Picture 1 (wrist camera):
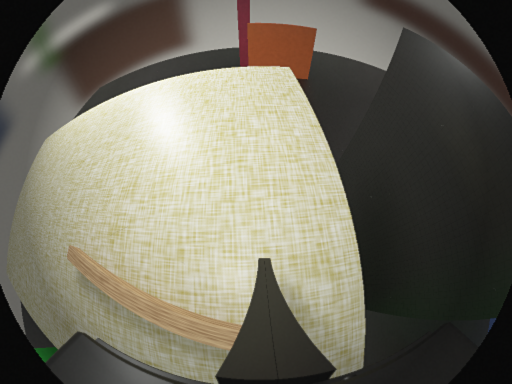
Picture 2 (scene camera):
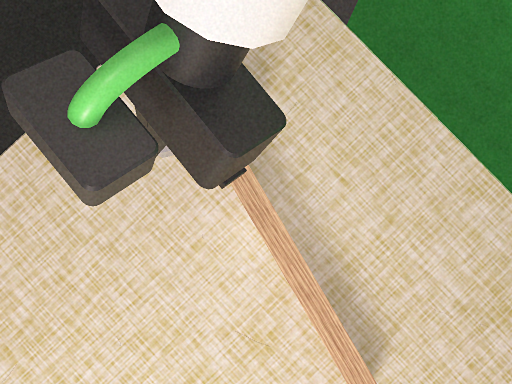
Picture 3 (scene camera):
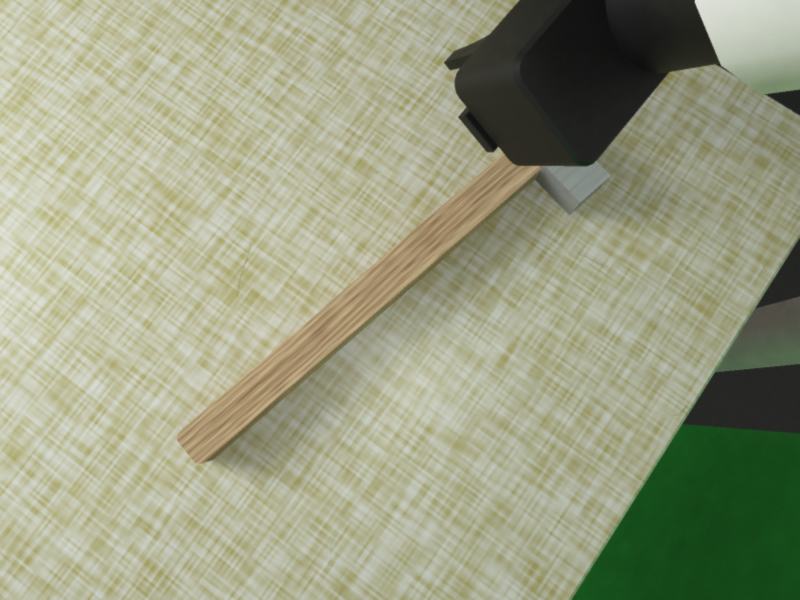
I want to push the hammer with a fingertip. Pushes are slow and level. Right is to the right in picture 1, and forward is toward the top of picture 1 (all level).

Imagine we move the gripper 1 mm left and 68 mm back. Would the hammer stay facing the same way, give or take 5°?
No.

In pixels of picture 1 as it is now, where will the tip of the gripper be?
(262, 339)

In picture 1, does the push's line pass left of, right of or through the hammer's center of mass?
Right of it

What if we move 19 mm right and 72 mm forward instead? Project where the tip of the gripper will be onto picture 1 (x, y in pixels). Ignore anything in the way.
(282, 181)
